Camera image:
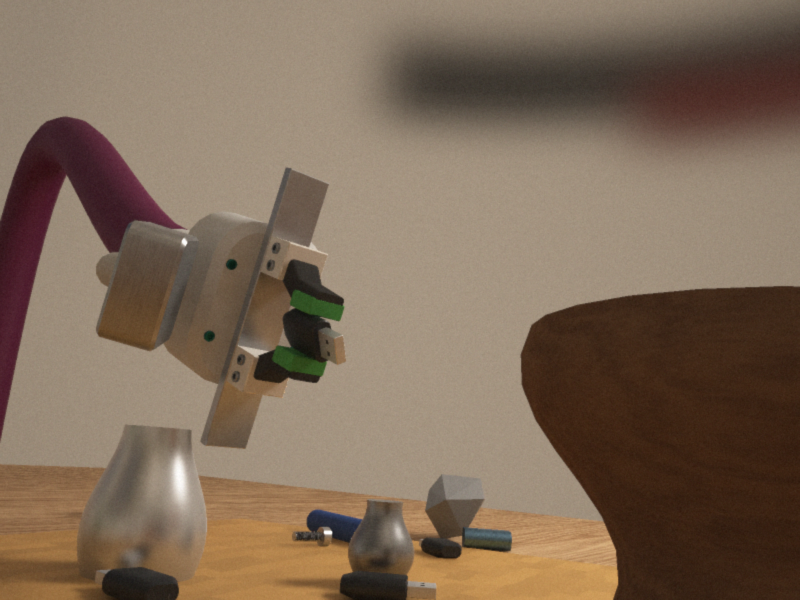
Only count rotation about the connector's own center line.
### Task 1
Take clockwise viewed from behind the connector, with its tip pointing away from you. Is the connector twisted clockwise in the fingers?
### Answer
Yes
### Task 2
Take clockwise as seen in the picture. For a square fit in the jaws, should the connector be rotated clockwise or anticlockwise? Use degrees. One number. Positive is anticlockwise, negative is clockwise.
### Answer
-29
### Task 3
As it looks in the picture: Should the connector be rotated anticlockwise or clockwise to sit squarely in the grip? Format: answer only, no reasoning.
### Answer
Clockwise
